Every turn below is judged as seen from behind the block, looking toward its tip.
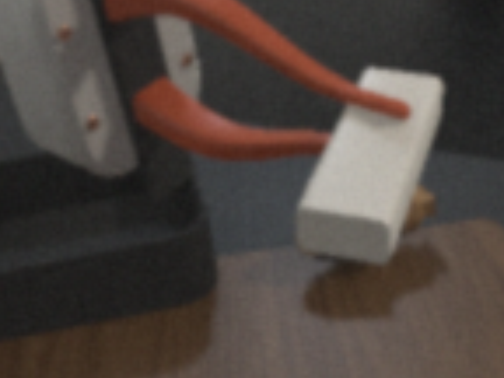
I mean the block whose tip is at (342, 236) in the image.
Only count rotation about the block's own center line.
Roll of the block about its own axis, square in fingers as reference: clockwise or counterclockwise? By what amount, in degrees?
Counterclockwise, 4.9 degrees
